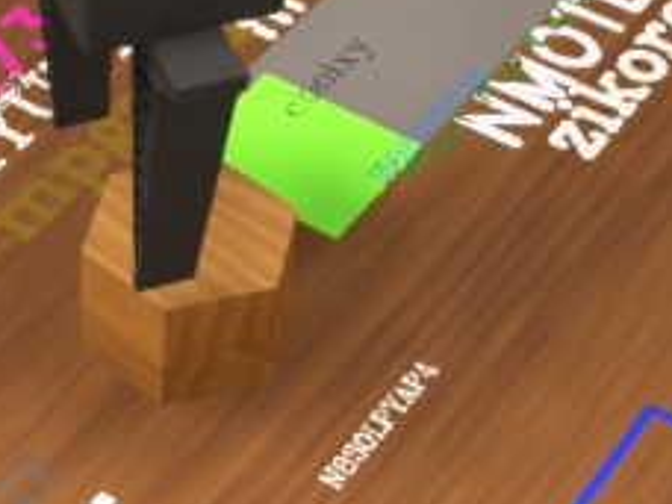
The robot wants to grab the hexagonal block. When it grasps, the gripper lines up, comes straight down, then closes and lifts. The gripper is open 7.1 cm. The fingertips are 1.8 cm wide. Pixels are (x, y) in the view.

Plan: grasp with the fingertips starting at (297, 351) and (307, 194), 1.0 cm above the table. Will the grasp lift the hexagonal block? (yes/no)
no
